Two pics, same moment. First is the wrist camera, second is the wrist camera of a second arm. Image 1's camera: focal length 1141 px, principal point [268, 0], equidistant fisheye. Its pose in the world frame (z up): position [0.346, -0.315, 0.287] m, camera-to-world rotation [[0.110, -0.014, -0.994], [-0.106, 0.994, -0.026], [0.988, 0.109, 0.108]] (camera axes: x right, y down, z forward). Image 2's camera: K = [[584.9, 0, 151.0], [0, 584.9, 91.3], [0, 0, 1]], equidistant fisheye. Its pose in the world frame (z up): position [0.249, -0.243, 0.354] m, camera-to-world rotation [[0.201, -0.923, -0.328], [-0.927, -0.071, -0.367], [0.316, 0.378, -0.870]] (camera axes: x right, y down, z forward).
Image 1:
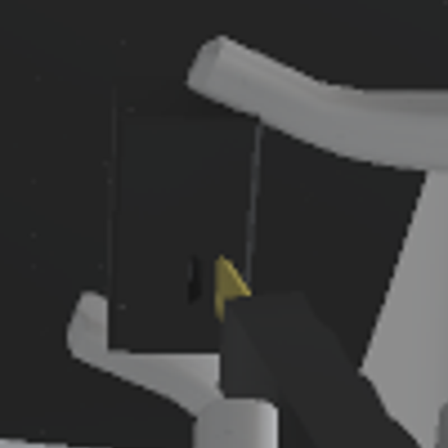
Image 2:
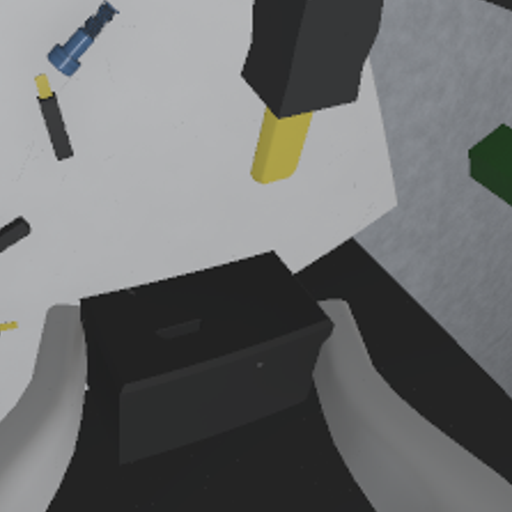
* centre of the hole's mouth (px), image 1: [196, 279]
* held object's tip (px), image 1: [222, 281]
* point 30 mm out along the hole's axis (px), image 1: [219, 385]
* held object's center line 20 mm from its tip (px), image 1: [277, 368]
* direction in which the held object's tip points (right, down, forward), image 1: [-0.31, -0.22, 0.92]
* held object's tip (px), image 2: [274, 177]
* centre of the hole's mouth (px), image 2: [180, 329]
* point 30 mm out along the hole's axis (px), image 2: [199, 162]
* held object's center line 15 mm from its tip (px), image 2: [300, 83]
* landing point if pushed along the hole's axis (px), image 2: [247, 311]
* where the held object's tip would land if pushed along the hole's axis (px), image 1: [201, 204]
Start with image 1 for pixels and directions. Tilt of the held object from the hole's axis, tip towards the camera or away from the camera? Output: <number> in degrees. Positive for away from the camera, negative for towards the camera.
-5
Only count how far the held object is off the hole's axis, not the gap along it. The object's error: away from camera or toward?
Toward the camera.
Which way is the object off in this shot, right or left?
It's off to the right.
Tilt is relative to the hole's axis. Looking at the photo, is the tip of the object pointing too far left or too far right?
It's pointing too far left.
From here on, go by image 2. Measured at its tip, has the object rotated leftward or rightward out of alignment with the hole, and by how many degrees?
Leftward, 3°
